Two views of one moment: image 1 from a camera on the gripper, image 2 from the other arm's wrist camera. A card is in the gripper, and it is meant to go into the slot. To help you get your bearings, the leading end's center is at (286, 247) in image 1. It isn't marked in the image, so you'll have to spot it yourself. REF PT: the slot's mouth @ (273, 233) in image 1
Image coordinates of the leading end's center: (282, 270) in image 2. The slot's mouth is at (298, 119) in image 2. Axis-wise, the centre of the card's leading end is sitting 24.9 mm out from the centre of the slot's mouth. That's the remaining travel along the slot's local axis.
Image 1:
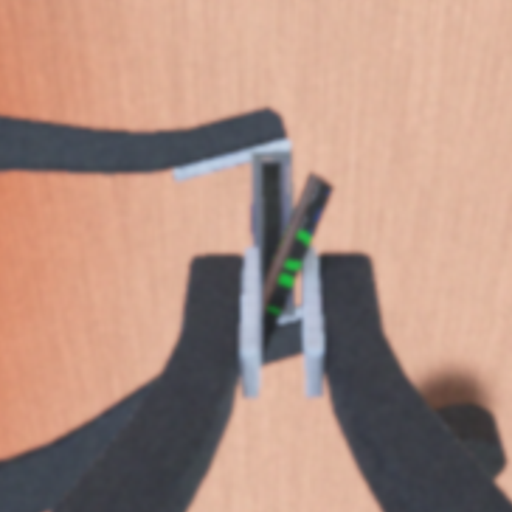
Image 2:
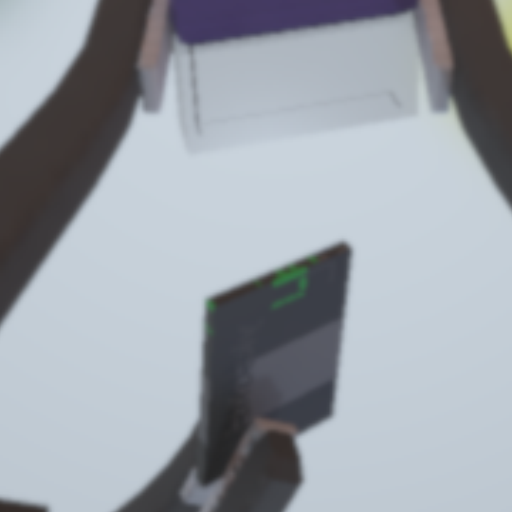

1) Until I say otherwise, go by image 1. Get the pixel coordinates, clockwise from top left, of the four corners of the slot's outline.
(261, 161), (282, 161), (284, 305), (264, 305)
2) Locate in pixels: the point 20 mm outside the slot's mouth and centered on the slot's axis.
(277, 231)
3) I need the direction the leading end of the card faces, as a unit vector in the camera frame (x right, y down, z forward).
[0.01, -0.14, 0.99]
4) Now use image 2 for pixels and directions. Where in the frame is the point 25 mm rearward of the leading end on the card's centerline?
(270, 411)
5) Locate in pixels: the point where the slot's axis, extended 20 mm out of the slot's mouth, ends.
(301, 244)
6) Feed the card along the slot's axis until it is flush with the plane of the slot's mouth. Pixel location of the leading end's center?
(276, 117)
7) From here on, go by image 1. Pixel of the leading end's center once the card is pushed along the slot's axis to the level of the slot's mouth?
(279, 248)
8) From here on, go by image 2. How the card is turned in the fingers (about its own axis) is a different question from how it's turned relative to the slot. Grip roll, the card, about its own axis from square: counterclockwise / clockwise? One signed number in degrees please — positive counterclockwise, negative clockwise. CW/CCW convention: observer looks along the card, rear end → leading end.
-23
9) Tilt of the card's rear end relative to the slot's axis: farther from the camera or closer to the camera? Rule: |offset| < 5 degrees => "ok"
ok
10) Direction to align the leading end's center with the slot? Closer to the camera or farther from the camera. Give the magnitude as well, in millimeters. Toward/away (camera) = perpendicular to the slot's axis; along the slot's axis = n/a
Closer, 0.5 mm
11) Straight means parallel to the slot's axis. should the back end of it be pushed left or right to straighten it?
right
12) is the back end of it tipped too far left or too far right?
left
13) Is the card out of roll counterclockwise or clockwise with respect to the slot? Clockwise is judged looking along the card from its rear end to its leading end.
Clockwise
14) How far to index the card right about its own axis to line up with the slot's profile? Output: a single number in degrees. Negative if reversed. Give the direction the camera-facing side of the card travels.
-23
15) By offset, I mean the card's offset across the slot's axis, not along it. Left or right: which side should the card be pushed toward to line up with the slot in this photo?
right
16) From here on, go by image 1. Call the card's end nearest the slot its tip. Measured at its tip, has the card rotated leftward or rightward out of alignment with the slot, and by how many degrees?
Rightward, 2°
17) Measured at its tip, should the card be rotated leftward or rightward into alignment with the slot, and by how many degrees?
Leftward, 2°
